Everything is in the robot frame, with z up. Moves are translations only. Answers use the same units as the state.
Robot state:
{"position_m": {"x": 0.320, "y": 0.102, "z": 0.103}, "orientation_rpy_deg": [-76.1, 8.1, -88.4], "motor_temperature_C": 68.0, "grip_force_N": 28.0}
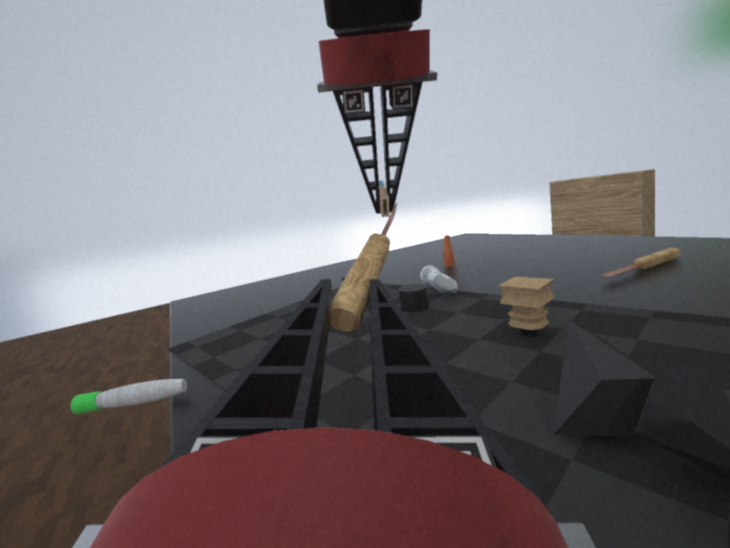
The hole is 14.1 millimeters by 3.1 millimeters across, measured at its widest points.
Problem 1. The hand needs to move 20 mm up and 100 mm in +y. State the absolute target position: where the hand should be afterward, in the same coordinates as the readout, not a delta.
{"x": 0.320, "y": 0.202, "z": 0.123}
